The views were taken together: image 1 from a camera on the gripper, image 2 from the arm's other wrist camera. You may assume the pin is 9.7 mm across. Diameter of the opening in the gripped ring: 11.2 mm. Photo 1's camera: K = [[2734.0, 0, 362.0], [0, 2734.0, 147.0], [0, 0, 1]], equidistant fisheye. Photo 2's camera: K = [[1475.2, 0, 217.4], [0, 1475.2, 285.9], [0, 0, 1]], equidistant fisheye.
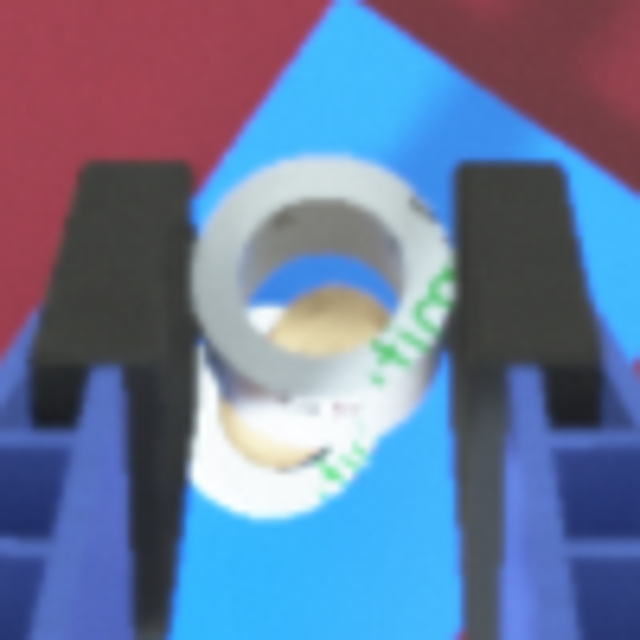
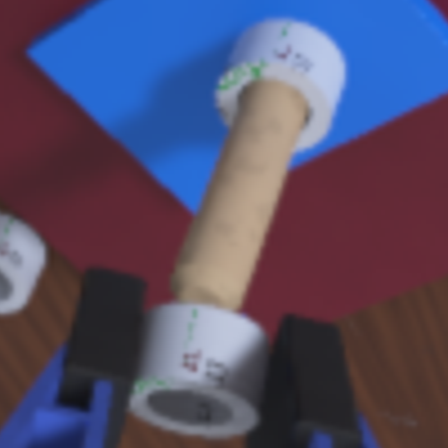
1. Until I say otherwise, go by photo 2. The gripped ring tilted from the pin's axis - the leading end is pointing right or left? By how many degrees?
Left, 8°
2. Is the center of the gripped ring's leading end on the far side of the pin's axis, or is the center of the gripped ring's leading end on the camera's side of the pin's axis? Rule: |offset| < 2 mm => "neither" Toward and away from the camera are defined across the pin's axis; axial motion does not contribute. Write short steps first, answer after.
Leading end at (204, 334), pin at (201, 302)
Gap along the axis ≈ 4.2 mm
Pushed straight on, it lands at (212, 310)
Its miss has a component of 3.8 px away from the camera
Scale that way ≈ 4.91 px/mm
Offset = 3.8 / 4.91 = 0.8 mm
Answer: neither
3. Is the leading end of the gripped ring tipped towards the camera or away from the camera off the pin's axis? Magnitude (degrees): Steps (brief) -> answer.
Leading end at (204, 334)
10 mm back along its center line: (189, 406)
If it were straight, that would be at (182, 395)
The difference has a component of 9.9 px away from the camera
At about 4.69 px/mm, that's 9.9 / 4.69 = 2.1 mm
Its back end leans asin(2.1 / 10) = 12° that way, so its leading end points towards the camera
Answer: Towards, 12°
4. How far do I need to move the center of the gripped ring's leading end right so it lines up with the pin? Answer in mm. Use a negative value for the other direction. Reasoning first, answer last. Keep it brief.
Leading end at (204, 334), pin at (201, 302)
Gap along the axis ≈ 4.2 mm
Pushed straight on, it lands at (212, 310)
Its miss has a component of 13.2 px right
Scale that way ≈ 7.83 px/mm
Offset = 13.2 / 7.83 = 1.7 mm
Answer: -1.7
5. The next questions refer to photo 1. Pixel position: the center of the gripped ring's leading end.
(324, 329)
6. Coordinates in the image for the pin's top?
(340, 348)
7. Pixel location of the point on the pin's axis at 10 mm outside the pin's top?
(359, 329)
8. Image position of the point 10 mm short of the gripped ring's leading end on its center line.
(322, 277)
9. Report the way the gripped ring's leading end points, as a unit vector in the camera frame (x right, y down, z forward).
[0.00, 0.41, 0.91]
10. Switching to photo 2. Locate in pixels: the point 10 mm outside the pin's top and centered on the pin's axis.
(179, 361)
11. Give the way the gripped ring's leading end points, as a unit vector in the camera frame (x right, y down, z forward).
[0.17, -0.87, 0.46]
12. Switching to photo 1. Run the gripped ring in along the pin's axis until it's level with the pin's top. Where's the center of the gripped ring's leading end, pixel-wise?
(317, 337)
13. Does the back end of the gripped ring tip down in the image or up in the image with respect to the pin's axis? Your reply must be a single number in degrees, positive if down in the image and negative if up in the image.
-12
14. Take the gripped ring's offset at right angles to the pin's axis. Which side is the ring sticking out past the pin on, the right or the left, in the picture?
left
